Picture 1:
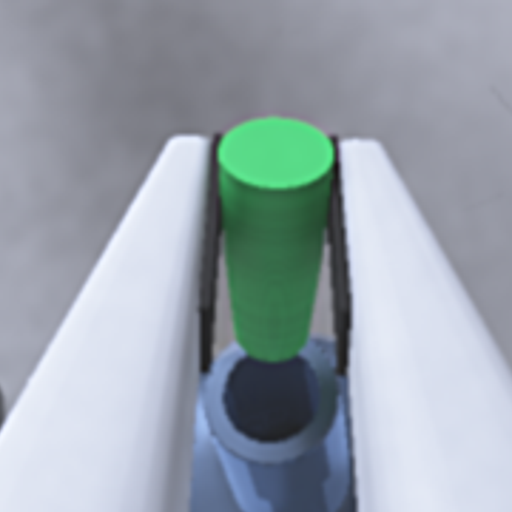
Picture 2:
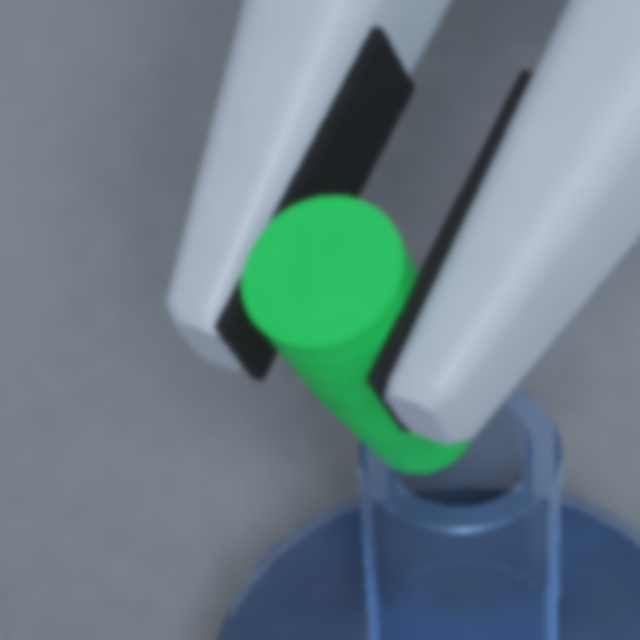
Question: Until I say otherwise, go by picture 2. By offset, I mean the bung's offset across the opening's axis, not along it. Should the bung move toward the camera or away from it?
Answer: away

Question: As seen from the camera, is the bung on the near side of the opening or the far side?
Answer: near

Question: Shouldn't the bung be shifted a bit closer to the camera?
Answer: No

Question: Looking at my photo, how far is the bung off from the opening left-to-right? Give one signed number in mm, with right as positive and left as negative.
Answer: -4 mm

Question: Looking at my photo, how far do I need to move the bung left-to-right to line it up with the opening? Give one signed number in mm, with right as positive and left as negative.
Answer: +4 mm

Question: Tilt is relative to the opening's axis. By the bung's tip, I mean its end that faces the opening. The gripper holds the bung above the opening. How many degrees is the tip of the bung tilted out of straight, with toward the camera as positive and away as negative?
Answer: -13.6°

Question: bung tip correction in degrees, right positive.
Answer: -14.9

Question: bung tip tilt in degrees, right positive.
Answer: 14.9
